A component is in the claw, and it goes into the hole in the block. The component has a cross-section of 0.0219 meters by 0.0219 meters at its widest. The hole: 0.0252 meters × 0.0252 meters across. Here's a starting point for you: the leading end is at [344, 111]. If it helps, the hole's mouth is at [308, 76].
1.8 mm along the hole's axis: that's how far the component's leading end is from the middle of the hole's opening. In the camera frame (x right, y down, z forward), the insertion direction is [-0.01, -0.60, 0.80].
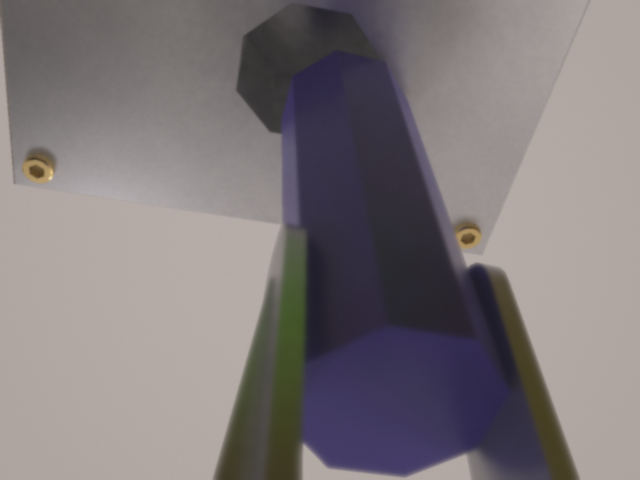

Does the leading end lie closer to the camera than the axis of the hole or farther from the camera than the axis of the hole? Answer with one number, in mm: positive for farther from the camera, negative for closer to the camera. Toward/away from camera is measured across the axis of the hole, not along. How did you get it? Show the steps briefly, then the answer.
Leading end at [344, 111], hole at [308, 76]
Gap along the axis ≈ 1.8 mm
Pushed straight in, it lands at [344, 106]
Its miss has a component of 32.1 px farther from the camera
Scale that way ≈ 5.03 px/mm
Offset = 32.1 / 5.03 = 6.4 mm
Answer: 6.4

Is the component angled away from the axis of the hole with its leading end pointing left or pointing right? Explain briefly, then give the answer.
Leading end at [344, 111]
50 mm back along its center line: [375, 283]
If it were straight, that would be at [358, 288]
The difference has a component of 17.0 px right
At about 7.86 px/mm, that's 17.0 / 7.86 = 2.2 mm
Its tail end leans asin(2.2 / 50) = 3° that way, so its leading end points left
Answer: Left

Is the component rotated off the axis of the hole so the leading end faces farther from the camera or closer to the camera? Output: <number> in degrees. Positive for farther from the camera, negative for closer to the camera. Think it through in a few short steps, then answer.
If it were straight, the component would be seen about 27° from end-on
It's seen about 26° from end-on
Its tail end leans 27 - 26 = 1° closer to the camera, so its leading end points farther from the camera
Answer: 1
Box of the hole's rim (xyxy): [237, 4, 380, 139]
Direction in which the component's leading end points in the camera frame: [-0.05, -0.59, 0.81]
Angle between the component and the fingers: 4°
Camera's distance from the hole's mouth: 13.0 cm
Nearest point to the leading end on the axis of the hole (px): [308, 80]
